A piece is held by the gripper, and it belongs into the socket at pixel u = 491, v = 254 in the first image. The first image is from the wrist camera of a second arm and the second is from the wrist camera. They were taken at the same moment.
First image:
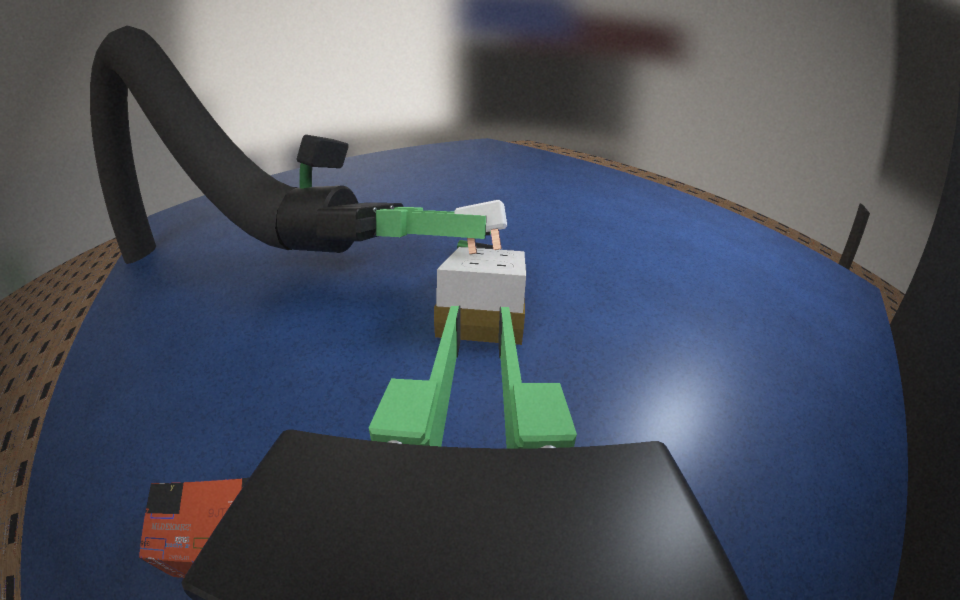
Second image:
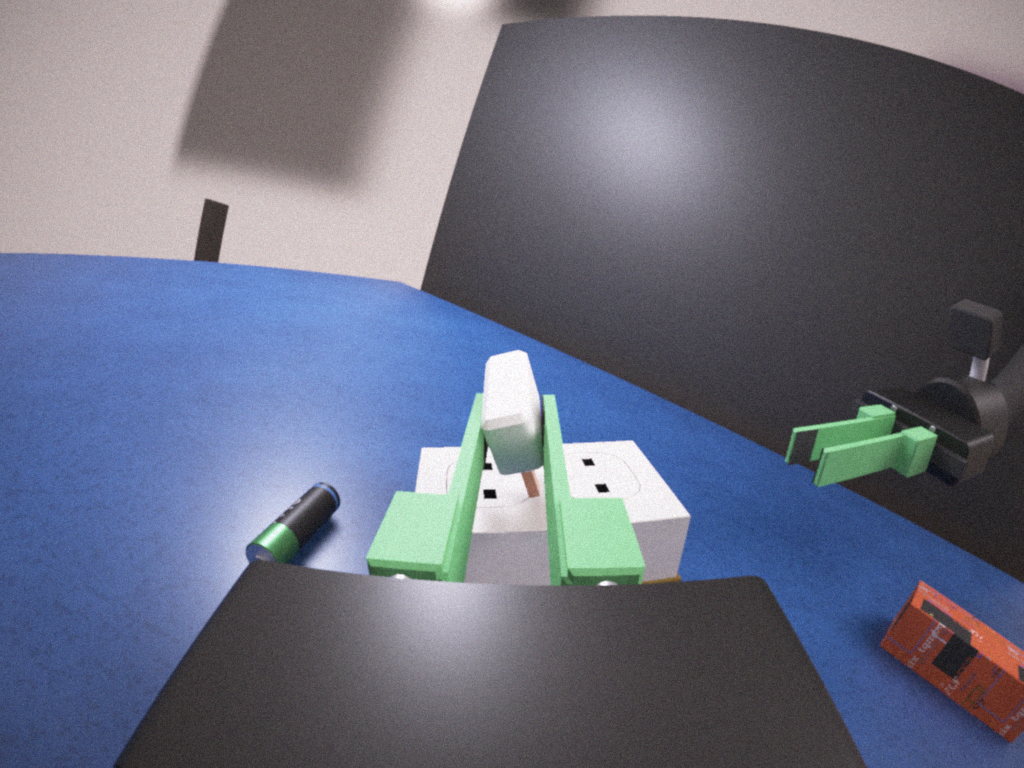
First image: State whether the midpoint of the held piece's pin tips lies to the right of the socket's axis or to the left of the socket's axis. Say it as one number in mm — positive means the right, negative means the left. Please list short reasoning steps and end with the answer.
Leading end at (485, 251), socket at (491, 254)
Gap along the axis ≈ 5.3 mm
Pushed straight in, it lands at (485, 257)
Its miss has a component of 6.5 px to the left
Scale that way ≈ 1.12 px/mm
Offset = 6.5 / 1.12 = 5.8 mm
Answer: -5.8

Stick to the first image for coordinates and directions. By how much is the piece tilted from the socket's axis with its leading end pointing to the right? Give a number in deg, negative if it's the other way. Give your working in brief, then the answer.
Leading end at (485, 251)
30 mm back along its center line: (480, 218)
If it were straight, that would be at (487, 217)
The difference has a component of 6.5 px to the left
At about 1.16 px/mm, that's 6.5 / 1.16 = 5.6 mm
Its rear end leans asin(5.6 / 30) = 11° that way, so its leading end points to the right
Answer: 11

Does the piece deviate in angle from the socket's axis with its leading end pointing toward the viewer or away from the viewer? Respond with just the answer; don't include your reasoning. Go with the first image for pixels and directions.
toward

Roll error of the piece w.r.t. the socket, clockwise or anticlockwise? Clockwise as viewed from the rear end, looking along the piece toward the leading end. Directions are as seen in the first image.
clockwise

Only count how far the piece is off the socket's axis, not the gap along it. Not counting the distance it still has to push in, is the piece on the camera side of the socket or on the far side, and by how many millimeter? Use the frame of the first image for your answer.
On the camera side, 16.8 mm.

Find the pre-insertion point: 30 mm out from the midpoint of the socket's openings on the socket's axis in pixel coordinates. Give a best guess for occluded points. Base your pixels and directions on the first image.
(493, 222)

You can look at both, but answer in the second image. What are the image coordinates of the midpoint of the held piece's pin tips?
(533, 471)

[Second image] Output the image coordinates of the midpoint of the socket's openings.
(488, 479)

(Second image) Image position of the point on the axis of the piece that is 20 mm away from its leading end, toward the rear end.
(520, 432)

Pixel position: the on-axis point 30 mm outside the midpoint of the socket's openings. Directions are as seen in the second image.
(487, 408)

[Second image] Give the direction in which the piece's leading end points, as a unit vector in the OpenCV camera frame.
[0.26, 0.81, 0.52]

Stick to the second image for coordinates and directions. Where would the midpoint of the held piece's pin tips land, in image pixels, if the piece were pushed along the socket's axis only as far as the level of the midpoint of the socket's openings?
(533, 483)

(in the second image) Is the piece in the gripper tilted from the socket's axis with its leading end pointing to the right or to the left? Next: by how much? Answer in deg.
right, 16°

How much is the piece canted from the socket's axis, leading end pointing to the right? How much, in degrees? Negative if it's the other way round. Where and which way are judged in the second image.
16
